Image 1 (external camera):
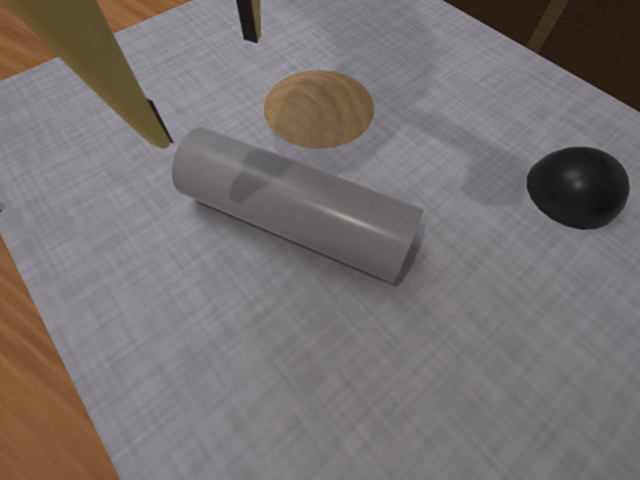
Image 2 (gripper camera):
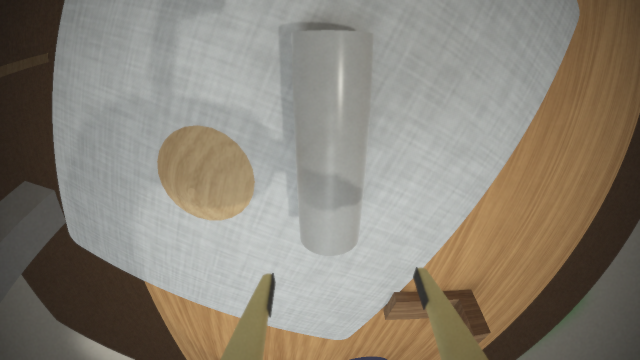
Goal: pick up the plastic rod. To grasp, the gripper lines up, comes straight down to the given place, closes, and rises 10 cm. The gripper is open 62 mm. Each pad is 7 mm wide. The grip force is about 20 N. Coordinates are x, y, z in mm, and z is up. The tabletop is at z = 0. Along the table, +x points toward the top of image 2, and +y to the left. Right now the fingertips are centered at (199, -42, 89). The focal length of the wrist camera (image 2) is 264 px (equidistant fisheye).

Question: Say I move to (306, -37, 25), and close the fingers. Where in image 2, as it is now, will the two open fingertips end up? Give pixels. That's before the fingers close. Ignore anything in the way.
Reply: (268, 15) and (391, 14)

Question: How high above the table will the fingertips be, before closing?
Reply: 25 mm

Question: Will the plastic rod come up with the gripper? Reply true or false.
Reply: false

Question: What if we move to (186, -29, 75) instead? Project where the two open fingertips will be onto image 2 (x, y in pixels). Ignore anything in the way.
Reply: (256, 271) and (378, 269)

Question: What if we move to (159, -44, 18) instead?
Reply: (295, 238) and (379, 236)

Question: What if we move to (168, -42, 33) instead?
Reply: (289, 243) and (381, 241)

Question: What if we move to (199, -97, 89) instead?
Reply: (399, 275) and (507, 259)
